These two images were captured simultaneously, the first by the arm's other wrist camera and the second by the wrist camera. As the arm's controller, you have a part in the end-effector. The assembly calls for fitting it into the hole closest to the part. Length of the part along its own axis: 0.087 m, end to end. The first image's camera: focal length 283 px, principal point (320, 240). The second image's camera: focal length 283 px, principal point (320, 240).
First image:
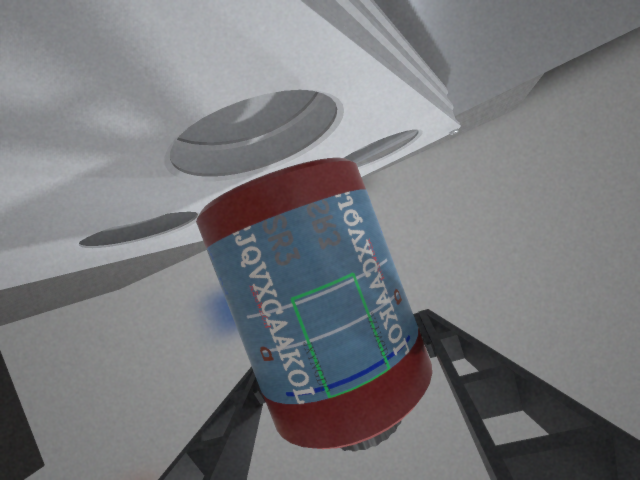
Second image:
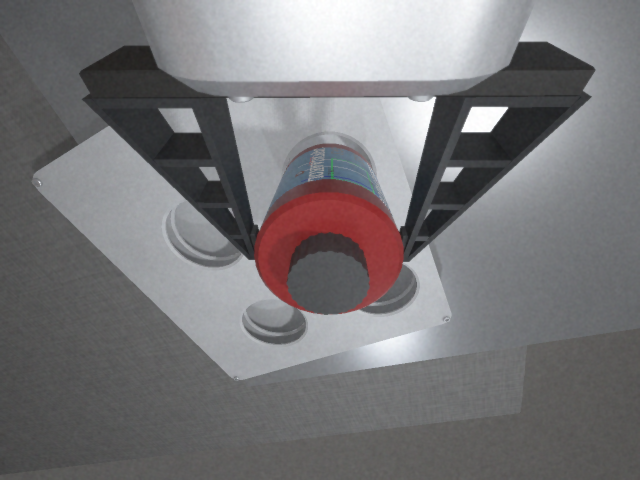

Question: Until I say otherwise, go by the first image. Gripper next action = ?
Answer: It's lined up and straight, so push it straight in.
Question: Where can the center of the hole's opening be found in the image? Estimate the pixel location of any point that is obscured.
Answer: (260, 145)
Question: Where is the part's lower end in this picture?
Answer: (277, 191)
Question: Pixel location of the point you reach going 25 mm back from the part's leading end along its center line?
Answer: (303, 257)
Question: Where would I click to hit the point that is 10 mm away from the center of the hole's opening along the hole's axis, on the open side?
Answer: (270, 172)
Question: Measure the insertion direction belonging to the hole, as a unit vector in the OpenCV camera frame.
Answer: [-0.35, -0.94, -0.01]
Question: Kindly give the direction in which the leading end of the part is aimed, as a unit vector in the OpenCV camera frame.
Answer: [-0.36, -0.93, -0.01]
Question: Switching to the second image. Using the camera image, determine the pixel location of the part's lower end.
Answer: (328, 191)
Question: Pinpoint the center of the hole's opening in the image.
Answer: (328, 181)
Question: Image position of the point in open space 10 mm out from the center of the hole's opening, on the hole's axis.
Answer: (328, 187)
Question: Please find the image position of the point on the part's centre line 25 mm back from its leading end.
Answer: (328, 209)
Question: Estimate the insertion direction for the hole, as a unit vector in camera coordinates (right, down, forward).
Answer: [0.03, -0.52, 0.85]
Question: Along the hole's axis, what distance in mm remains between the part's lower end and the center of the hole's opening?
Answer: 17 mm
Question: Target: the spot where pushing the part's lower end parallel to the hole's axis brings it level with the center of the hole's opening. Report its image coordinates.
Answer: (328, 181)
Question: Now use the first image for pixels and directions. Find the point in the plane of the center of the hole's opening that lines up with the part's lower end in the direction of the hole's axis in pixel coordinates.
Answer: (260, 145)
